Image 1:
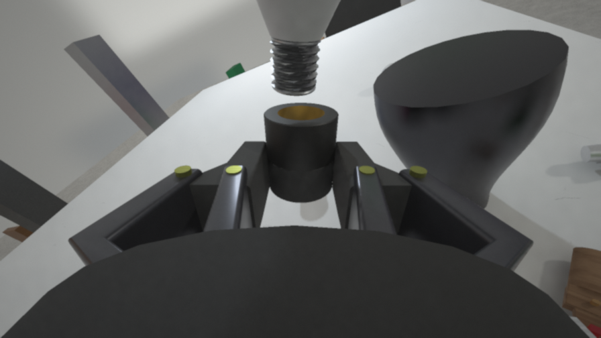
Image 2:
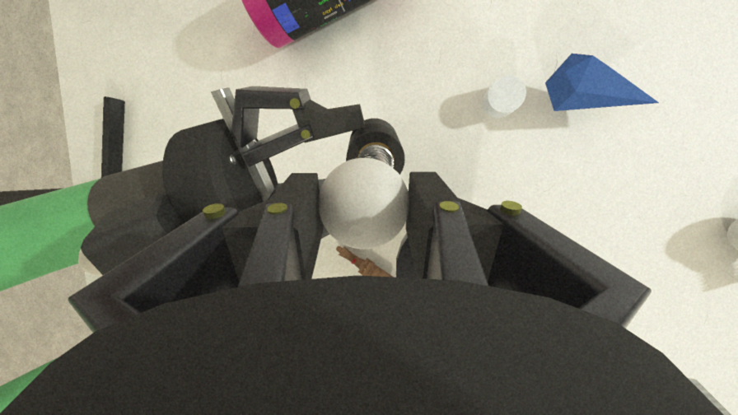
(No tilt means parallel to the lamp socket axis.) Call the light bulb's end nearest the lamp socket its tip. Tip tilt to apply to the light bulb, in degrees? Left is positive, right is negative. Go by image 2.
+9°
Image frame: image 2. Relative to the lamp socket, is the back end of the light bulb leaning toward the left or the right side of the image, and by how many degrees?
Toward the left side, 9 degrees
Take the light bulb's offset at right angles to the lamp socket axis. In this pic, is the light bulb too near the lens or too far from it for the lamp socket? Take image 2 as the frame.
Too near
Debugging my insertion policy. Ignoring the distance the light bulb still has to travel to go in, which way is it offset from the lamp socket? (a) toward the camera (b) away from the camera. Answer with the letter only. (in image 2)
a
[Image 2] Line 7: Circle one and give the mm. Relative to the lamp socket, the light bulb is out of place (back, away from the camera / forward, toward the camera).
Forward, toward the camera, 3 mm
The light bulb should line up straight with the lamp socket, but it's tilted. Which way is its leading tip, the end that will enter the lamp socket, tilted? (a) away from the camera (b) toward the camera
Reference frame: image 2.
b
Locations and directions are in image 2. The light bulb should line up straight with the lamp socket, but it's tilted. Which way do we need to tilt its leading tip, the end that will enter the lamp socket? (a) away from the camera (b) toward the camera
a
